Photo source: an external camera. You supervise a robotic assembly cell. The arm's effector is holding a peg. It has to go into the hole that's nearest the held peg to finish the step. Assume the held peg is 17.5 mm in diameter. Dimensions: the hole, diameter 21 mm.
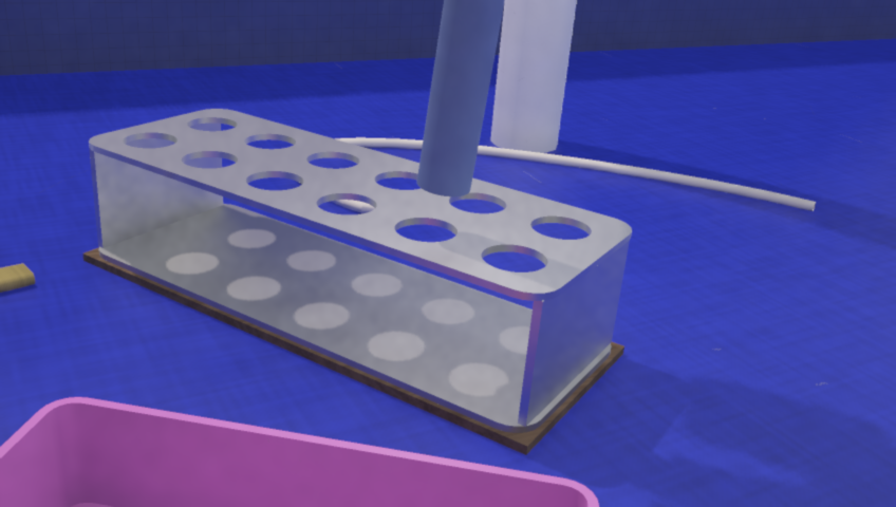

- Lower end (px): [443, 185]
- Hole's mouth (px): [426, 229]
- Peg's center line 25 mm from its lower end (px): [455, 111]
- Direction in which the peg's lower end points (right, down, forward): [-0.15, 0.89, 0.44]
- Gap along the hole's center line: 17 mm
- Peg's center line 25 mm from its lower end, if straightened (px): [449, 109]
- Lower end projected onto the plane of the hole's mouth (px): [439, 233]
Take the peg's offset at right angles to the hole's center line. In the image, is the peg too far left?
No
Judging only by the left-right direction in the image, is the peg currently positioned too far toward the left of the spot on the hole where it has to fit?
No
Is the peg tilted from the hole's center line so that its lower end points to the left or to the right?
Left
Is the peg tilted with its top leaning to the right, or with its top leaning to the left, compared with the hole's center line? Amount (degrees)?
4° right
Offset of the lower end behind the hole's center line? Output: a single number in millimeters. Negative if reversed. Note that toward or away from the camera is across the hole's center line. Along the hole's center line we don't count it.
-3
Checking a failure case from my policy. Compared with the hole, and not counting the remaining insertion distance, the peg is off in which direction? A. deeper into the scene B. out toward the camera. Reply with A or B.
B
